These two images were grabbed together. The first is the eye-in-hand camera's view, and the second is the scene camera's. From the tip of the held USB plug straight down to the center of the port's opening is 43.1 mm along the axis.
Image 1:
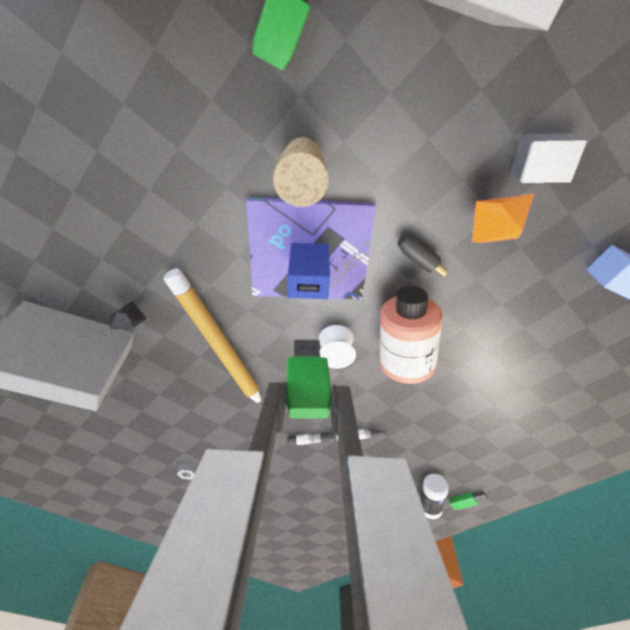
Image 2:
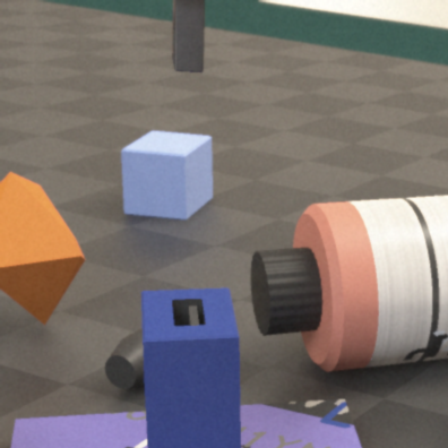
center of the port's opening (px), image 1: (308, 287)
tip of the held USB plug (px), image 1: (306, 342)
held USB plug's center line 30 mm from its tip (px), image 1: (308, 395)
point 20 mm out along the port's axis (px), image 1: (307, 310)
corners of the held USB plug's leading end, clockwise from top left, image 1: (294, 338), (319, 339), (319, 345), (293, 345)
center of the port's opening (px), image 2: (188, 312)
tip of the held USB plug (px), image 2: (187, 66)
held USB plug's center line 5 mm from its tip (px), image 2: (188, 35)
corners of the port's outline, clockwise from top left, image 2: (171, 299), (202, 298), (206, 325), (173, 326)
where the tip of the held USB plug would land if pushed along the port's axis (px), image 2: (194, 311)
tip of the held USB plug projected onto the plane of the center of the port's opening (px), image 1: (308, 289)
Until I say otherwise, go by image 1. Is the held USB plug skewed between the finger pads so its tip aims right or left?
left
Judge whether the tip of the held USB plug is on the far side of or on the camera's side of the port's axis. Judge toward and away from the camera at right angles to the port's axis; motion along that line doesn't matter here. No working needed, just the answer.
far side
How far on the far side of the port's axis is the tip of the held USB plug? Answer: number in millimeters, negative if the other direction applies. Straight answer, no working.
1.1
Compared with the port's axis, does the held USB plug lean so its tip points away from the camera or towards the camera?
towards
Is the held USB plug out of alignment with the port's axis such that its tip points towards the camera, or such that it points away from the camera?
towards
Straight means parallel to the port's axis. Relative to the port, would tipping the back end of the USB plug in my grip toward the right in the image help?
No
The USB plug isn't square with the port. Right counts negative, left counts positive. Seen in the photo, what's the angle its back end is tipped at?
-2.7°
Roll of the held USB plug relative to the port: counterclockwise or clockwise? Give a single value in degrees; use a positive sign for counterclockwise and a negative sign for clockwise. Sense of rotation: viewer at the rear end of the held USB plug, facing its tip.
0.0
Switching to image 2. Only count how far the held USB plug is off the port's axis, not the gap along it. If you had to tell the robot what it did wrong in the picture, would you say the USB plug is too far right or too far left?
I'd say it's too far right.
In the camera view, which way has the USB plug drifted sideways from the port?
To the right
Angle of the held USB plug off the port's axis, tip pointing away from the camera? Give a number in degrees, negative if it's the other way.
-2.8
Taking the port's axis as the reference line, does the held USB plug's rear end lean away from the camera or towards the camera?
away
